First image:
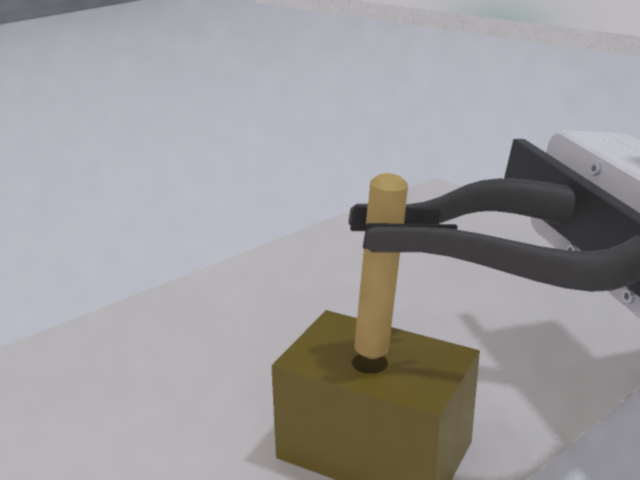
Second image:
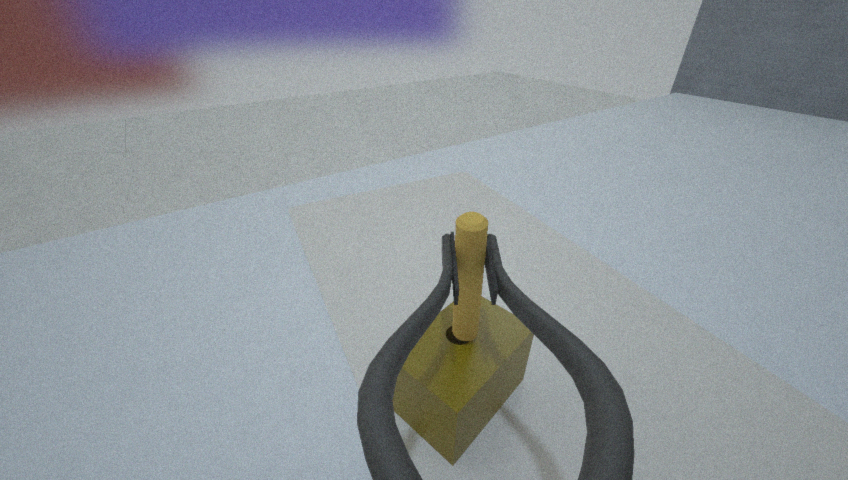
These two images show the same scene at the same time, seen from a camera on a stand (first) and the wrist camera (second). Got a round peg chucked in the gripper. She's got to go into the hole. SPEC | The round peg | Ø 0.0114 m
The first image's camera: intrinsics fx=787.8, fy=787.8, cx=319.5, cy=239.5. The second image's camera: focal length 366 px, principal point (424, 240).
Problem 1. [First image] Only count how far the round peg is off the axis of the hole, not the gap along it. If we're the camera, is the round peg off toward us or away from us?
away from us
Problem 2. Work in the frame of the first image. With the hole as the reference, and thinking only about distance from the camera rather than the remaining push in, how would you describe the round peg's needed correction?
Closer to the camera
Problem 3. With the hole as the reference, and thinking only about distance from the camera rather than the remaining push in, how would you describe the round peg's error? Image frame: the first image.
Further from the camera than the target
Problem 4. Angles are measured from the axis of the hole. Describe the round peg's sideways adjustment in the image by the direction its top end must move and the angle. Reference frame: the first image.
Left, 4°
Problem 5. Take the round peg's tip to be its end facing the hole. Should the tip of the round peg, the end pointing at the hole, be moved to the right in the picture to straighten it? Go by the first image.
Yes
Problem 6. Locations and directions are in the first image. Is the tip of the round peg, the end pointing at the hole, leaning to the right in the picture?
No
